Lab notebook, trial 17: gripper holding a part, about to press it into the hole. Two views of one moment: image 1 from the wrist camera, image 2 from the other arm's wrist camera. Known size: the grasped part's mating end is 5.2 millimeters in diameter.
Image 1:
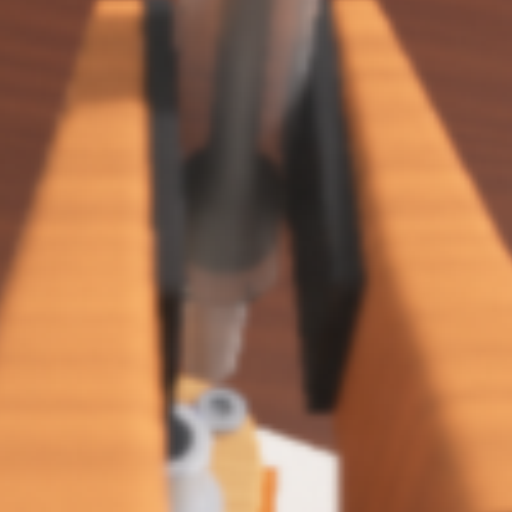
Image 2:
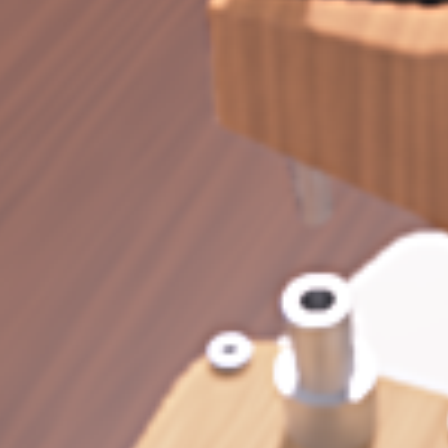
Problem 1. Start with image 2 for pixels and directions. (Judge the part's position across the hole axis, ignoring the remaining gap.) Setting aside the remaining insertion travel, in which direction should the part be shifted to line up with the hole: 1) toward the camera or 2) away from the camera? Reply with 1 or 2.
1
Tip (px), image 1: (210, 365)
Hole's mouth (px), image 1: (163, 437)
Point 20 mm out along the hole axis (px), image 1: (172, 315)
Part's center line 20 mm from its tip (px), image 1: (224, 225)
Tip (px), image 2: (315, 213)
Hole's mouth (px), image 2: (317, 300)
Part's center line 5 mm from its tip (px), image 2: (311, 184)
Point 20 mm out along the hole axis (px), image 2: (303, 185)
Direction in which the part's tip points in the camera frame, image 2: [0.05, 0.60, 0.80]
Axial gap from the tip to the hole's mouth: 11.7 mm
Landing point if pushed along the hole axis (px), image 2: (322, 279)
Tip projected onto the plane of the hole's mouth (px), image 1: (202, 433)
